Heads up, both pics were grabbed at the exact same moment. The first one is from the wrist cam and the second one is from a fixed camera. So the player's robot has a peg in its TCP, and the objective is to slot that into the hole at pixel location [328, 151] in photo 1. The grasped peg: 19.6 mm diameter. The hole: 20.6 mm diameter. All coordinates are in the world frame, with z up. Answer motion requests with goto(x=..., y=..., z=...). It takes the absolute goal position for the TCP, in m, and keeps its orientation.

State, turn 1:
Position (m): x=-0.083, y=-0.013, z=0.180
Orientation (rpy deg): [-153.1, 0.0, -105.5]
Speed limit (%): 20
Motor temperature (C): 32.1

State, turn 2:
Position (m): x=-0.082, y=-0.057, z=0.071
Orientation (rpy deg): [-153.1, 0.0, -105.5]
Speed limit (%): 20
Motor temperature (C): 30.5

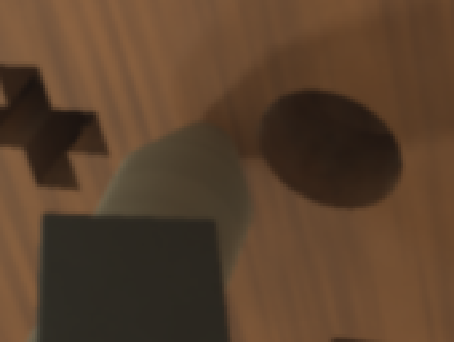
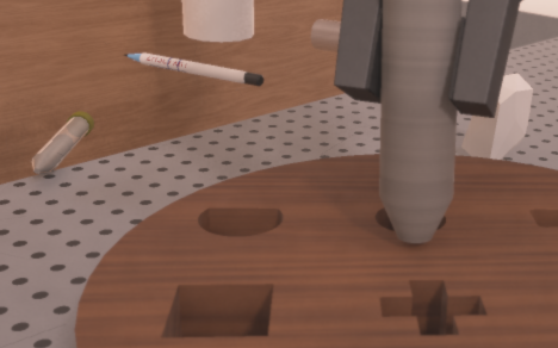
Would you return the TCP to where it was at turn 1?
goto(x=-0.083, y=-0.013, z=0.180)
